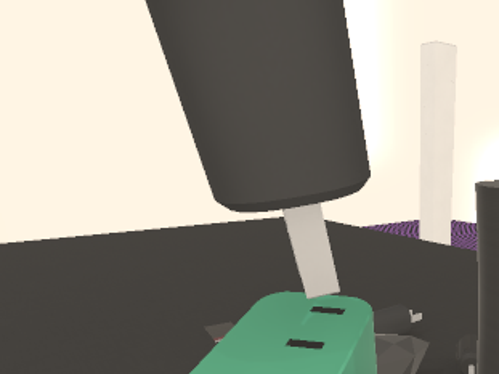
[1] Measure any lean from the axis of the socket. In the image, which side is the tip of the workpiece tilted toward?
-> Right

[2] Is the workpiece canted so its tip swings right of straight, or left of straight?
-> Right

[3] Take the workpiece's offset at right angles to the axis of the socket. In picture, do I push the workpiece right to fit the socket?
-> No

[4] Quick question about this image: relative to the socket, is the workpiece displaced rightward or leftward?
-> It's displaced rightward.

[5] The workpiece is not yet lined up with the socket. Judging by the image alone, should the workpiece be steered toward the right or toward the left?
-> Toward the left

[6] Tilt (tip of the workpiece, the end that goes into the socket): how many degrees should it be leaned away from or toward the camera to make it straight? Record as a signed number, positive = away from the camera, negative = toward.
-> 6.4°

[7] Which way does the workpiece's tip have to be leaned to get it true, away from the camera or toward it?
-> Away

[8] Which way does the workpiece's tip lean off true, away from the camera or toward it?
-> Toward

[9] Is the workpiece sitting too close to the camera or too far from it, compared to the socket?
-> Too far

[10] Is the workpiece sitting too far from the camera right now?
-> Yes

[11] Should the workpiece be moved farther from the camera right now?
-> No

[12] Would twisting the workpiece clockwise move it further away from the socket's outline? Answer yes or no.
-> No
